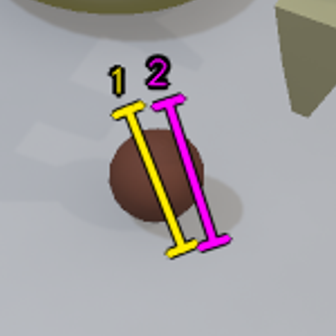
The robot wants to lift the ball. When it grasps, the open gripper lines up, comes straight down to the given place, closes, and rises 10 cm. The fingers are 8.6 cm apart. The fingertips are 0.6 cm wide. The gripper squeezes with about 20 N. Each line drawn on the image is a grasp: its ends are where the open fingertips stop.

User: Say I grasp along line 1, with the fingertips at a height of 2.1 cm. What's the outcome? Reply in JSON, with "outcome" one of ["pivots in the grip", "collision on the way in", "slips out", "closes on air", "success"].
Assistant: {"outcome": "success"}
